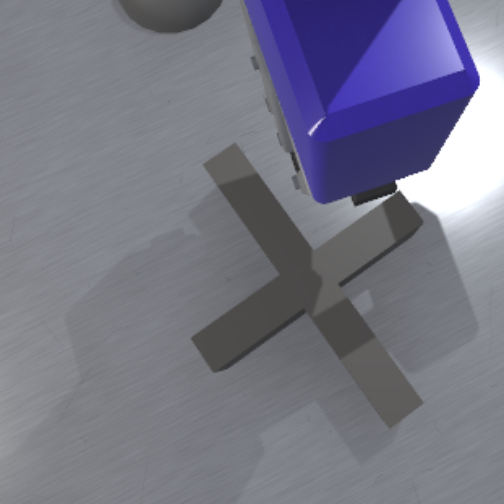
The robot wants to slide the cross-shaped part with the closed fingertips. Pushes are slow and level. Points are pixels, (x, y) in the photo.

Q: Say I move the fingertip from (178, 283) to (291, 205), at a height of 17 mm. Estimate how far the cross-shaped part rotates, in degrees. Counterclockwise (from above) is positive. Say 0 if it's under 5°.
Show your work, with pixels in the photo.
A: In the photo, it goes mostly right.
The center of mass is at (310, 283).
The push's line passes above the center of mass.
Pushing right, above the center of mass, turns it clockwise.
Answer: -28
